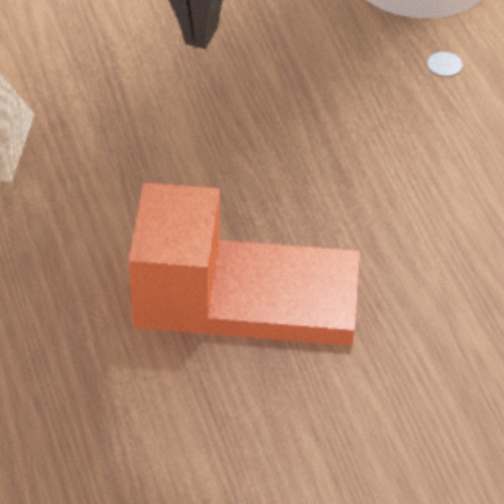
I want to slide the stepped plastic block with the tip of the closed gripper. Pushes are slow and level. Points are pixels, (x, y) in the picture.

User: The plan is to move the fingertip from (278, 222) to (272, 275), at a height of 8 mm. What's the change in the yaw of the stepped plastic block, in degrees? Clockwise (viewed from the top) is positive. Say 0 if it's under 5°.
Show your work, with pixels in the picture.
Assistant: In the picture, it goes mostly down.
The center of mass is at (211, 269). Projected to the push's height, it's at (211, 284).
The push's line passes right of the center of mass.
Pushing down, right of the center of mass, turns it clockwise.
Answer: 24
